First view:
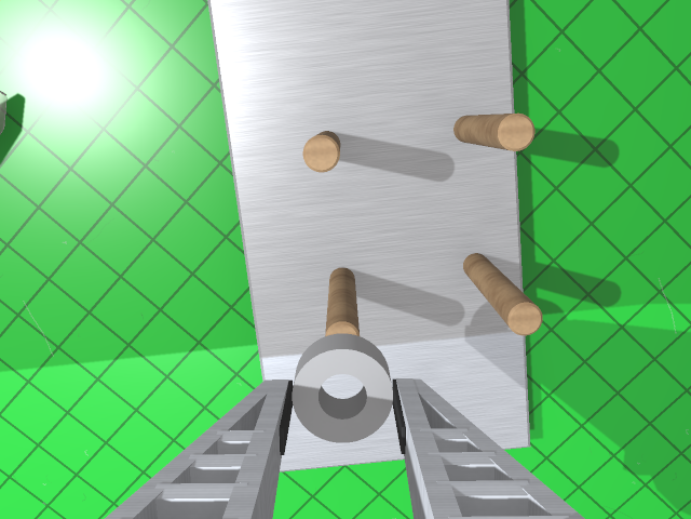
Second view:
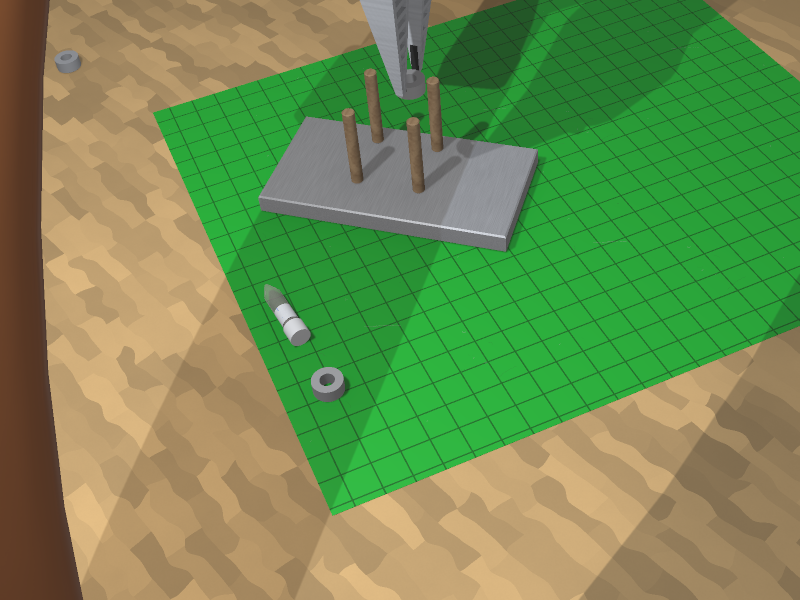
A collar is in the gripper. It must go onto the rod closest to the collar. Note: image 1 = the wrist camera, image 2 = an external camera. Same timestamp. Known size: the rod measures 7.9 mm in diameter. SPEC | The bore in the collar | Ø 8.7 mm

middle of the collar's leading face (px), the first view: [342, 377]
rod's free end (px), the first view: [342, 338]
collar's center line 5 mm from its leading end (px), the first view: [342, 388]
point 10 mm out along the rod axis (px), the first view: [342, 354]
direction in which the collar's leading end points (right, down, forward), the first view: [0.00, -0.22, 0.98]
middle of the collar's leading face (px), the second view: [410, 90]
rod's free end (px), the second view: [412, 120]
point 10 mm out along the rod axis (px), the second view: [411, 107]
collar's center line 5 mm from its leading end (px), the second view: [409, 83]
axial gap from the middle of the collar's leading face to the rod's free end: 22 mm
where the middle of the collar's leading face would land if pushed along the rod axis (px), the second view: [412, 120]
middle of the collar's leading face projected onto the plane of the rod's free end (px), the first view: [342, 338]
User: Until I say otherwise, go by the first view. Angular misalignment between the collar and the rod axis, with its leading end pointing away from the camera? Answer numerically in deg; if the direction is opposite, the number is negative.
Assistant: 0
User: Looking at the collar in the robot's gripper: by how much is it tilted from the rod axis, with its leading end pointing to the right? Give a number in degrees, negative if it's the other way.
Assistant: 0
